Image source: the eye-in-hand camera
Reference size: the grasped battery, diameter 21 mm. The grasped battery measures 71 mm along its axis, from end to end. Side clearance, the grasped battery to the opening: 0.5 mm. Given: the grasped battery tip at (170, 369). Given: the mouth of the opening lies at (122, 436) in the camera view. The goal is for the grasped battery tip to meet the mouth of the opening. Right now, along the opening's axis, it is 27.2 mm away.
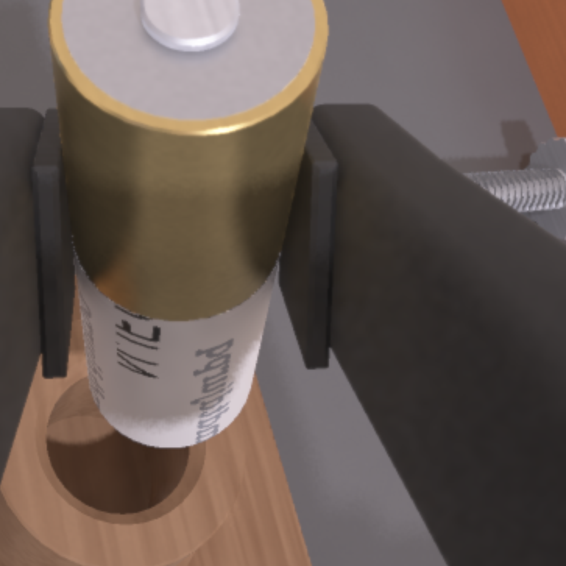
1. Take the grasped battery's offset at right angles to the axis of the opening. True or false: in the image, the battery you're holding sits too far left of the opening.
True
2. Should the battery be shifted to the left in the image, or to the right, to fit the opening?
It should be shifted to the right.
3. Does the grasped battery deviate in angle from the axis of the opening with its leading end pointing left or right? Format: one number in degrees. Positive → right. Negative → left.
+16
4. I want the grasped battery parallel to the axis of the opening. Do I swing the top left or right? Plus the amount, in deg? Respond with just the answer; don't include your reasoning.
Right, 16°
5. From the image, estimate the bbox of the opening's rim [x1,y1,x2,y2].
[49, 366, 192, 510]
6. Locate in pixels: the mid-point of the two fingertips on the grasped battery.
(177, 198)
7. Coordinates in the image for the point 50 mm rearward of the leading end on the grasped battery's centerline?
(181, 159)
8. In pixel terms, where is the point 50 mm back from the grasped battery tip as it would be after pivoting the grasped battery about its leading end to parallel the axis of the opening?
(328, 170)
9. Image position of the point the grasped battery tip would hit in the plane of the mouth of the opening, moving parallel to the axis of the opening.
(116, 437)
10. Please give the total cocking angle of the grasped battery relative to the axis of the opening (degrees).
16°
